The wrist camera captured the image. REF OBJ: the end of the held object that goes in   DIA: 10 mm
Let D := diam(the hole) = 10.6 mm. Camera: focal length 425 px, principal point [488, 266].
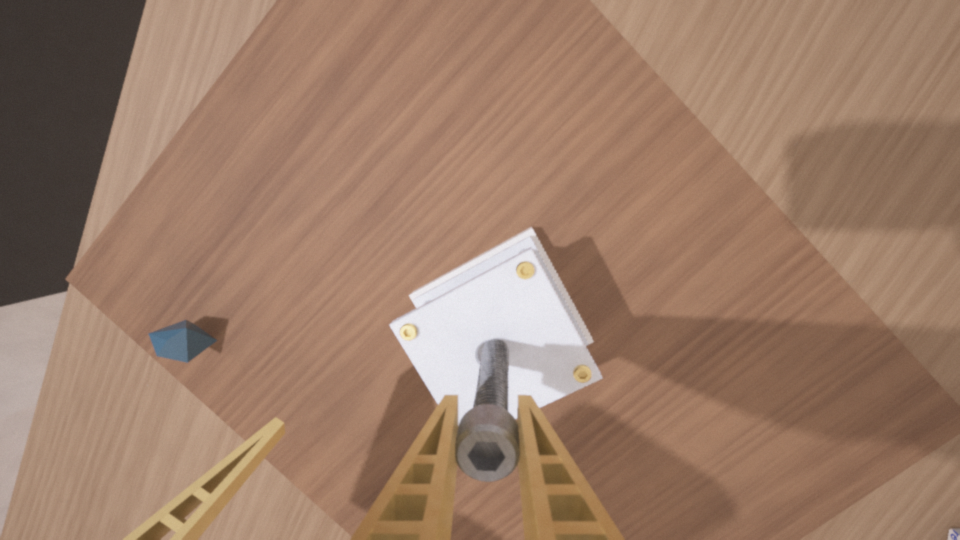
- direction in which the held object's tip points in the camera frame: [0.05, -0.23, 0.97]

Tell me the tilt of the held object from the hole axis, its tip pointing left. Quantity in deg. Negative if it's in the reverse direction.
2

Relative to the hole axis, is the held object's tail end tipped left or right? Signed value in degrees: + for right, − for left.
2
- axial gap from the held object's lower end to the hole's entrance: 0.4 mm
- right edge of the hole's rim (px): [505, 358]
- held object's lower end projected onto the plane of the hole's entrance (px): [495, 350]

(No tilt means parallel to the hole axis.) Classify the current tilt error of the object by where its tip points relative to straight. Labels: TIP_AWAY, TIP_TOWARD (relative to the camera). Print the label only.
TIP_TOWARD

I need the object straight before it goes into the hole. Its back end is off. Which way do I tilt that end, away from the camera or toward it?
Toward the camera.

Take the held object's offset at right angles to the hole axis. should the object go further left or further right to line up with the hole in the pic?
further left

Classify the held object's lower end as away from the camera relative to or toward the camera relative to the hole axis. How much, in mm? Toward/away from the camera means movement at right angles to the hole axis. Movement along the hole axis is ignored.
2.4 mm toward

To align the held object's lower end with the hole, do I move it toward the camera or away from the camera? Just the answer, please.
away
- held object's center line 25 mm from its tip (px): [492, 384]
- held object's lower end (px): [495, 350]
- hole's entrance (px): [491, 355]
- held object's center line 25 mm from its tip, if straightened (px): [490, 381]
